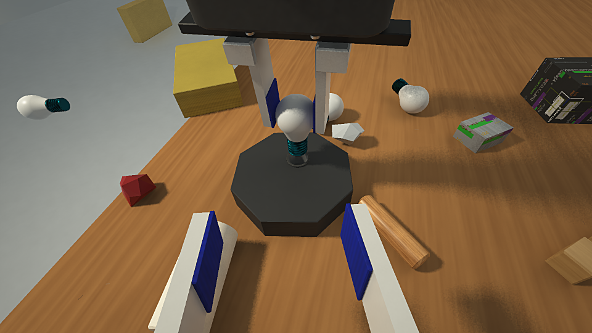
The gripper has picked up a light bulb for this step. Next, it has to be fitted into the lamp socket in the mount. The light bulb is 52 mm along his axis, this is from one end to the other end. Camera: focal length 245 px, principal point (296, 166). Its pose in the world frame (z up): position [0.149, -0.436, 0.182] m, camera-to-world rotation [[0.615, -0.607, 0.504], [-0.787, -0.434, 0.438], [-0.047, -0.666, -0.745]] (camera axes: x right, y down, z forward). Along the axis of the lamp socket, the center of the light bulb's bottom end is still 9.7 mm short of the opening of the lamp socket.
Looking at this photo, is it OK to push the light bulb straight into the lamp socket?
Yes. It's lined up and straight, so guide it straight in.

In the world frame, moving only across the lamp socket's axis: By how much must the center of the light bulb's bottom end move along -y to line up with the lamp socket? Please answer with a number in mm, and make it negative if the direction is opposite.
-0.2

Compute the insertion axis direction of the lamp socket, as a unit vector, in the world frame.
[0.00, 0.00, -1.00]

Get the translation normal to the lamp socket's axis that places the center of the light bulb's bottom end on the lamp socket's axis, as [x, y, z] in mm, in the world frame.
[0.0, 0.2, 0.0]

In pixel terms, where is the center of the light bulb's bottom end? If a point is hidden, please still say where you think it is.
(297, 149)

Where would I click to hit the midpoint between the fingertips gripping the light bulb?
(296, 121)

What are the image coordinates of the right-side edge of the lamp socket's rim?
(307, 157)

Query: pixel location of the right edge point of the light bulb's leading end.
(306, 149)

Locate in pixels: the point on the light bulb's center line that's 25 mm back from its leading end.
(296, 127)

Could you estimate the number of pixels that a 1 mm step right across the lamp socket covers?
1.1

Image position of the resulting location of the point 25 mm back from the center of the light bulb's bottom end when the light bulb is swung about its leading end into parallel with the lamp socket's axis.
(296, 126)

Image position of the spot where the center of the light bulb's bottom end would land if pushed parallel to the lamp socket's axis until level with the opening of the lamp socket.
(298, 157)

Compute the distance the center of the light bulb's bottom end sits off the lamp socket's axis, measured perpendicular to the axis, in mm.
0.2
